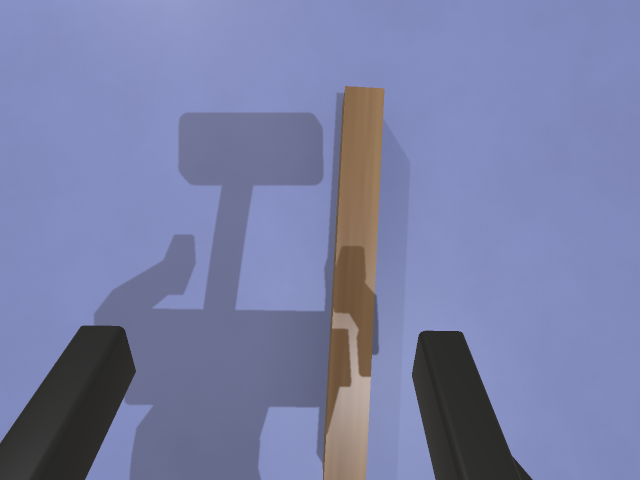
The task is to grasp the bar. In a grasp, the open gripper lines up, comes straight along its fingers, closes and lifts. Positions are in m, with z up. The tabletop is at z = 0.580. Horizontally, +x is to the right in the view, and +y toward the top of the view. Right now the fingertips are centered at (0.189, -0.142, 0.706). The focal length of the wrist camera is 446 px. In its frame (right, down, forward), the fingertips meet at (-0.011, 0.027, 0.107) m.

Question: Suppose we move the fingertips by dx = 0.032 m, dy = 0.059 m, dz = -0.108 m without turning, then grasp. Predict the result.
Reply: It's held firmly, and lifts cleanly.
